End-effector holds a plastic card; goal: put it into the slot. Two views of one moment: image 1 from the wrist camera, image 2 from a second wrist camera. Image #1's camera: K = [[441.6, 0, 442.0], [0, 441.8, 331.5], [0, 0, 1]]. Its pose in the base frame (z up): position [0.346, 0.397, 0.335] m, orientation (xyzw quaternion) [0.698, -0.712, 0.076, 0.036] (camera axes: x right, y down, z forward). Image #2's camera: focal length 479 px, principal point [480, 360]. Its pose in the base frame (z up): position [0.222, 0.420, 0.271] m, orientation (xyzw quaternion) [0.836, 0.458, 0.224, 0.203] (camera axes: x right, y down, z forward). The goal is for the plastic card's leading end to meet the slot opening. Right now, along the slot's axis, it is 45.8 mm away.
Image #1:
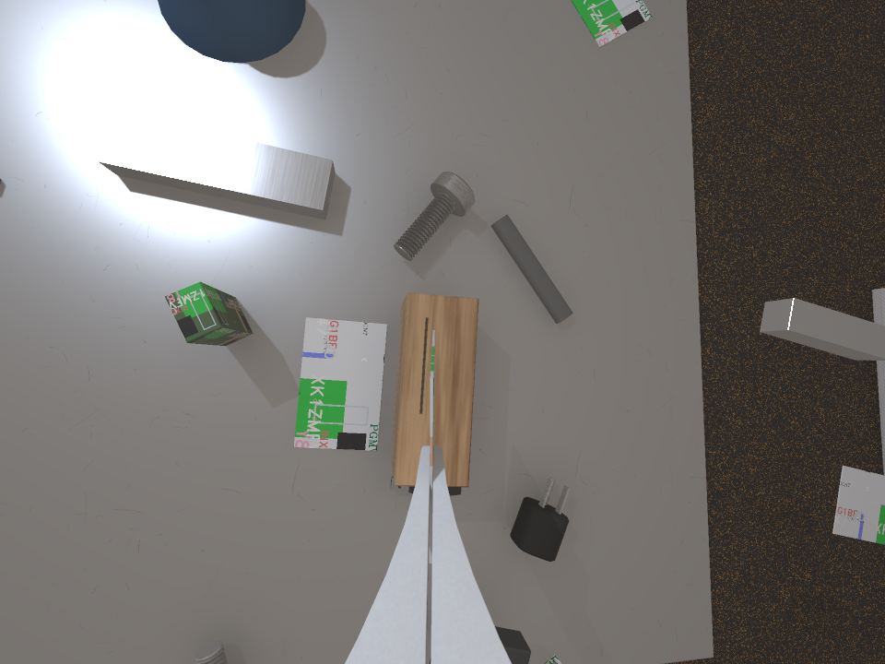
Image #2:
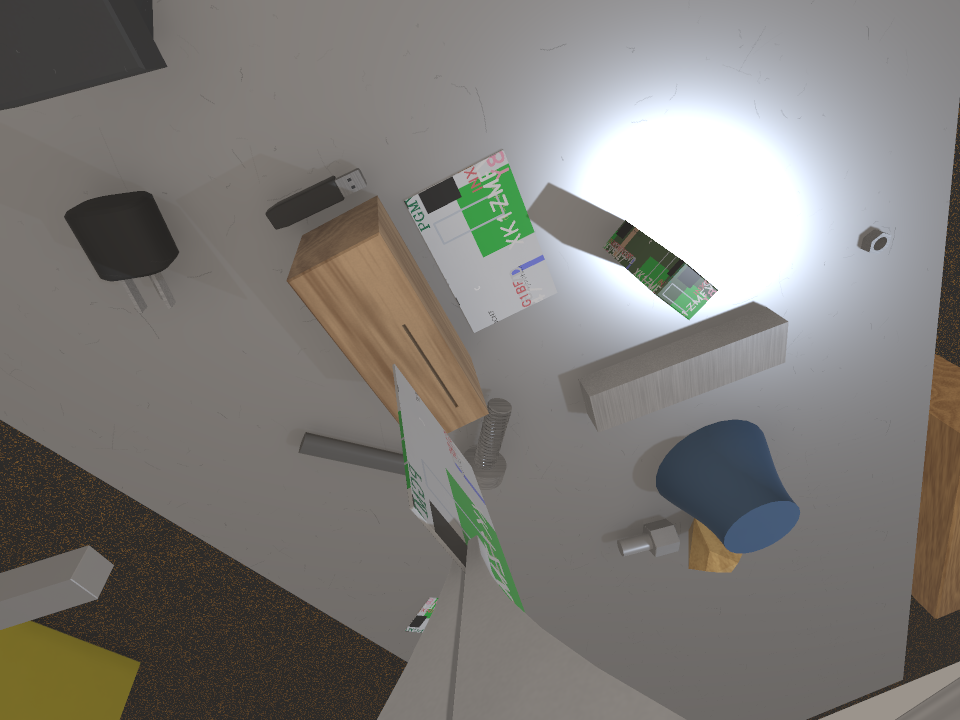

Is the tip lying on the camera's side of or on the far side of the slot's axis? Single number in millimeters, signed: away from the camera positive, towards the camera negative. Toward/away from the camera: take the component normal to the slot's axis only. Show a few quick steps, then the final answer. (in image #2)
Tip at [434, 418], slot at [431, 369]
Gap along the axis ≈ 45.8 mm
Pushed straight in, it lands at [423, 354]
Its miss has a component of 16.0 px towards the camera
Scale that way ≈ 1.79 px/mm
Offset = 16.0 / 1.79 = 8.9 mm
Final answer: -8.9

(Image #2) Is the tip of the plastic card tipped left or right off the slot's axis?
left

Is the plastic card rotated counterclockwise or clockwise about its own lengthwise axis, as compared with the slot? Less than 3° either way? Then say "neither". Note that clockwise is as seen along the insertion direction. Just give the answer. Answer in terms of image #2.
counterclockwise

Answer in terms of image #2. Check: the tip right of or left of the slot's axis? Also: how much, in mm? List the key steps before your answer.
Tip at [434, 418], slot at [431, 369]
Gap along the axis ≈ 45.8 mm
Pushed straight in, it lands at [423, 354]
Its miss has a component of 6.0 px left
Scale that way ≈ 2.16 px/mm
Offset = 6.0 / 2.16 = 2.8 mm
Final answer: left, 2.8 mm

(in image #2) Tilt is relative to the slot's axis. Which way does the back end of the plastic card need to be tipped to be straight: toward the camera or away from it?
The back end needs to be tipped away from the camera.

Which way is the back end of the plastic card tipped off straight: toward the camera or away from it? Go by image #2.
The back end is tipped toward the camera.
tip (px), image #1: [433, 387]
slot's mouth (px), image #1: [424, 365]
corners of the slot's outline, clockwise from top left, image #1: [425, 319], [428, 319], [422, 412], [420, 412]
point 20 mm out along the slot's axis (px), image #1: [428, 366]
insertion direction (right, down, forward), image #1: [-0.16, 0.06, 0.99]
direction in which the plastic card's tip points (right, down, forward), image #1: [-0.01, -0.15, 0.99]
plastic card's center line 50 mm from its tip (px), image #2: [455, 494]
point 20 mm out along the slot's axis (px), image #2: [436, 394]
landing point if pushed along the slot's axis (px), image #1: [422, 382]
